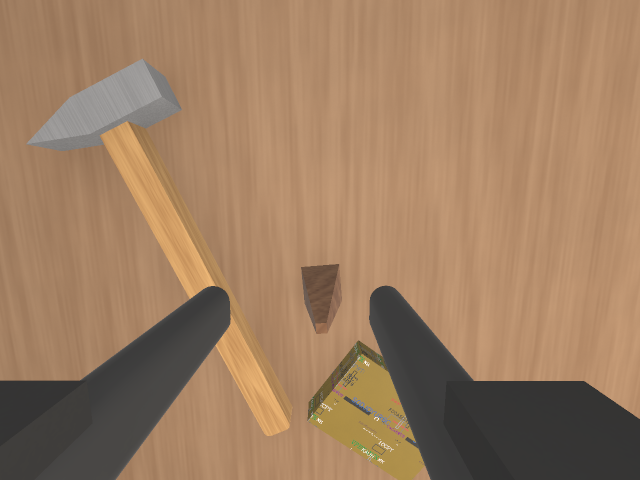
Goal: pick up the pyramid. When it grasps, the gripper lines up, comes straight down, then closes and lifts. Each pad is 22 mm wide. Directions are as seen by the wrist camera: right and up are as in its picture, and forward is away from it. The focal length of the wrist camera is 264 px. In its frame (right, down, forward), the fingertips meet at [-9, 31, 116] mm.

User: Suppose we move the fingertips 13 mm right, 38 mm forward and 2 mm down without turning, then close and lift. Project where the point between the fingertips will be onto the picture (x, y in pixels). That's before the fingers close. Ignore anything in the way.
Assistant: [327, 296]

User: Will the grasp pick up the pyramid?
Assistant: Yes

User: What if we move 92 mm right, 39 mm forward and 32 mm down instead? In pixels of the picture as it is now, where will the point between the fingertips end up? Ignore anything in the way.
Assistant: [461, 345]

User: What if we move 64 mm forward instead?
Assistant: [306, 284]

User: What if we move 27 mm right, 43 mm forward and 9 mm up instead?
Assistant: [349, 275]

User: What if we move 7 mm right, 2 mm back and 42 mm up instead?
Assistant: [315, 214]

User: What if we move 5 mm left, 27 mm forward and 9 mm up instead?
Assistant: [293, 279]

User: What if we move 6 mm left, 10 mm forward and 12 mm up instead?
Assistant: [289, 278]

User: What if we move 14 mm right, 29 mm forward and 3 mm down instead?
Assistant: [330, 300]

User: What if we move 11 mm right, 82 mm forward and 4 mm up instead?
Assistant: [323, 275]
